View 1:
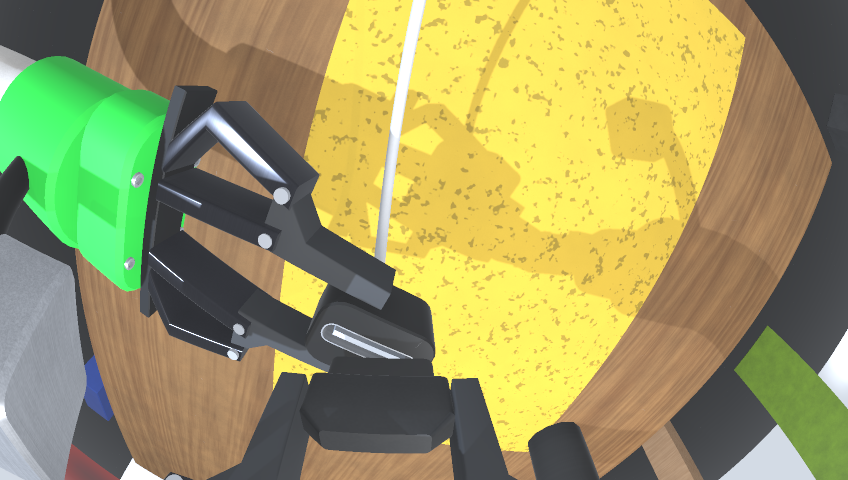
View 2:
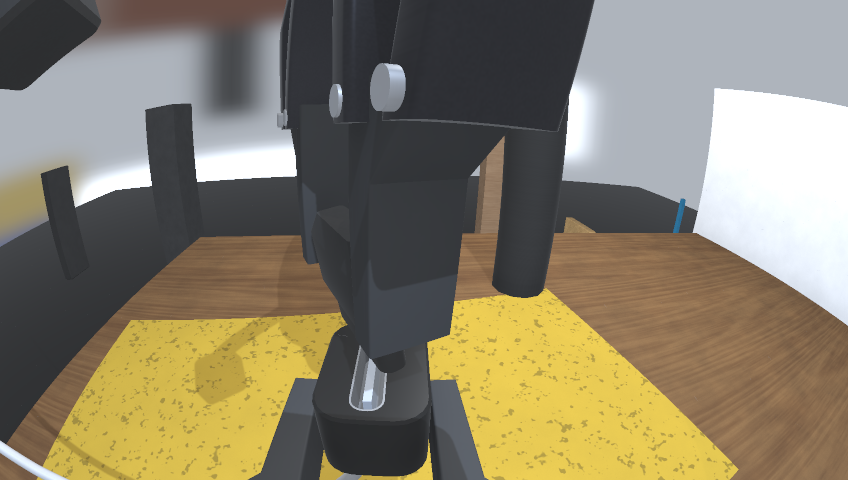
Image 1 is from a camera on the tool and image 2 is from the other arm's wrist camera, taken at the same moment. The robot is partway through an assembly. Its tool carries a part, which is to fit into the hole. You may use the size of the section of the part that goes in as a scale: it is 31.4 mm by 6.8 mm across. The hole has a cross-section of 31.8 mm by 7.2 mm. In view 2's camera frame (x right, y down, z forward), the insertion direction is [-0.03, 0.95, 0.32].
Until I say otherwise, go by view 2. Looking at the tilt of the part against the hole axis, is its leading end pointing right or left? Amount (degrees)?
Right, 8 degrees
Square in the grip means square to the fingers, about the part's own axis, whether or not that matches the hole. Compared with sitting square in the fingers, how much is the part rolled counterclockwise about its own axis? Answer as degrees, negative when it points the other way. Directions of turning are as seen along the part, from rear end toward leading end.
0
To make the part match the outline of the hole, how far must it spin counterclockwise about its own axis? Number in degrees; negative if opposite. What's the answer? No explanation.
-29
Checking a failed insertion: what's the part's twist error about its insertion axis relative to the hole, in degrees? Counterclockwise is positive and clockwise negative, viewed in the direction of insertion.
29°
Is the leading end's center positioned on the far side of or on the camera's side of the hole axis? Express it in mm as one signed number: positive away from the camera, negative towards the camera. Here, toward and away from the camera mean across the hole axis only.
4.7
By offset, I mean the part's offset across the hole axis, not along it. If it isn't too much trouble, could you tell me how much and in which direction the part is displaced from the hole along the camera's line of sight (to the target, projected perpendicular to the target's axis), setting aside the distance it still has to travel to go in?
4.7 mm away from the camera
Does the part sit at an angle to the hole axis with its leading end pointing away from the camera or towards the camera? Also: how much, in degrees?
Away, 3 degrees
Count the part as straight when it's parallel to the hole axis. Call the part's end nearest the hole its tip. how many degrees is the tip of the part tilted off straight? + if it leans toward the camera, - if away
-3°
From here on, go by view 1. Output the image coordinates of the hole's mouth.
(369, 349)
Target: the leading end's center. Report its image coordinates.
(381, 366)
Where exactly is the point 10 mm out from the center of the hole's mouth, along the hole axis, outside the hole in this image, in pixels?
(366, 371)
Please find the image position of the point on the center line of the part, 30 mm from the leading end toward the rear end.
(375, 438)
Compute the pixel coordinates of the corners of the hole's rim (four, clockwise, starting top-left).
(328, 321), (417, 360), (406, 373), (319, 336)
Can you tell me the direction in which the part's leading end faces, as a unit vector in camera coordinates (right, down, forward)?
[-0.04, -0.26, 0.96]
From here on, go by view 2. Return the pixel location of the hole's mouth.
(371, 364)
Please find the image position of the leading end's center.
(370, 336)
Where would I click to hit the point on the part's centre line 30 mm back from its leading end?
(346, 228)
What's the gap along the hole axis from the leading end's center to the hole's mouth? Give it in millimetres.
5.8 mm
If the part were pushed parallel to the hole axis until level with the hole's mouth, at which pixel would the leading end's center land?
(371, 353)
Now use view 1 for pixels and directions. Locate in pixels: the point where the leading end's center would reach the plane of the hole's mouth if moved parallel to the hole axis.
(382, 353)
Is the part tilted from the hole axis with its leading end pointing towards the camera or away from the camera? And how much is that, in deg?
Away, 9 degrees
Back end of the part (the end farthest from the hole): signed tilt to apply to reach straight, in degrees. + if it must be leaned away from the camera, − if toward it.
9°
